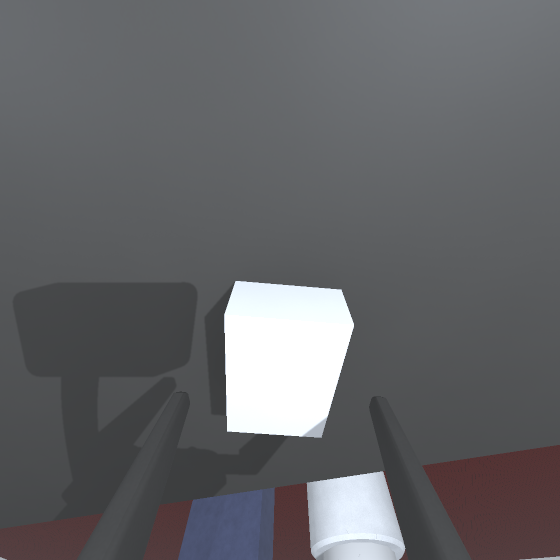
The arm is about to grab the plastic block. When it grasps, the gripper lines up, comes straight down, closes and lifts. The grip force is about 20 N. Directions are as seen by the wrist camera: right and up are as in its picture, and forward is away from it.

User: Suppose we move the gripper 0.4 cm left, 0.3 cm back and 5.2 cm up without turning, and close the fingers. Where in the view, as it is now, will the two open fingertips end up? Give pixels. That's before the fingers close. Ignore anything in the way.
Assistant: (178, 282) and (363, 286)

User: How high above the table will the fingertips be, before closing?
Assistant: 1.0 cm

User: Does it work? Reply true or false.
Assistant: false
